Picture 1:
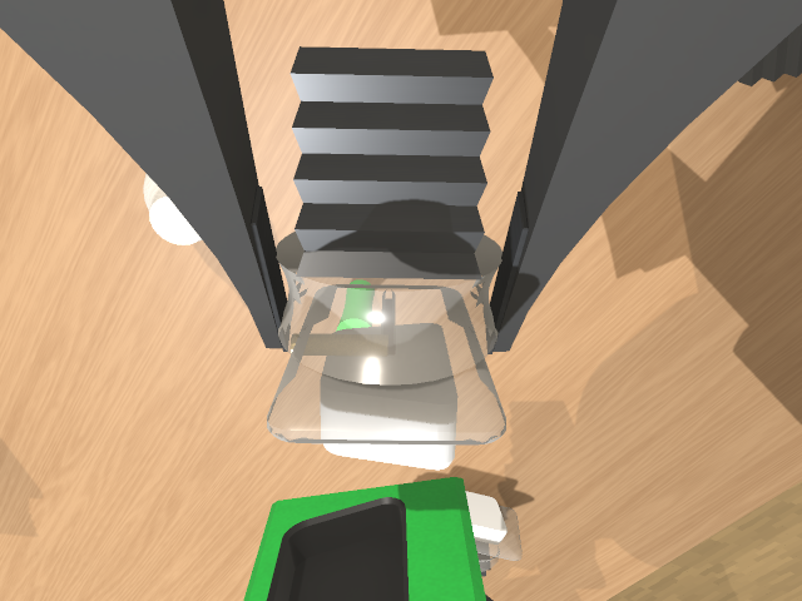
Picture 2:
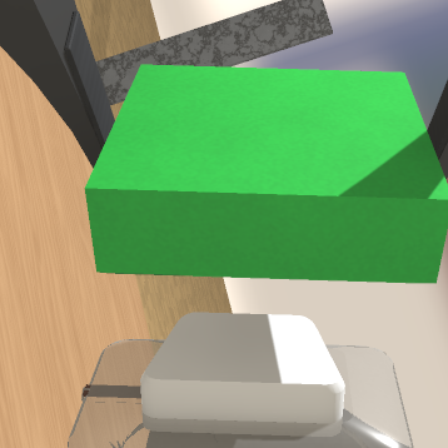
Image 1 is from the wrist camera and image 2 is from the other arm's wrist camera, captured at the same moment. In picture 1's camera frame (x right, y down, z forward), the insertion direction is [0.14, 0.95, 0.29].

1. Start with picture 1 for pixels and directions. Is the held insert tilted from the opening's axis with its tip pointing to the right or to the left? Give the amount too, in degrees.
9 degrees left
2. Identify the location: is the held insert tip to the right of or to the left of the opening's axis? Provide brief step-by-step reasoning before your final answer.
Tip at (387, 416), opening at (339, 567)
Gap along the axis ≈ 24.5 mm
Pushed straight in, it lands at (408, 542)
Its miss has a component of 71.6 px to the right
Scale that way ≈ 5.87 px/mm
Offset = 71.6 / 5.87 = 12.2 mm
Final answer: right
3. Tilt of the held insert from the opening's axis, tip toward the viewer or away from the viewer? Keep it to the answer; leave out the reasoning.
away
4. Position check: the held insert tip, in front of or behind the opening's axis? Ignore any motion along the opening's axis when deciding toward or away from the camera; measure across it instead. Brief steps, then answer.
Picture 1: tip at (387, 416), opening at (339, 567)
Picture 2: tip at (244, 345), opening at (272, 192)
Let g be the gap along the axis, d the offset away from picture 1's camera, and s the offset to the right in picture 1
s ≈ 12.2 mm
In picture 1 it looks 20.4 mm out along the axis: 0.79 g + 0.61 d - 0.04 s = 20.4
In picture 2 it looks -4.0 mm across the axis (right is positive): -0.99 d - 0.14 s = -4.0
Solving: g = 24.7 mm, d = 2.3 mm
Final answer: behind
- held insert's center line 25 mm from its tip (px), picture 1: (389, 268)
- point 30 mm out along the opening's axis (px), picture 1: (307, 407)
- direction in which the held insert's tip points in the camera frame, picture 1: [-0.02, 0.96, 0.29]
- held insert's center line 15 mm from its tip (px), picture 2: (243, 412)
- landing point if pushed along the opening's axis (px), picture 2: (245, 234)
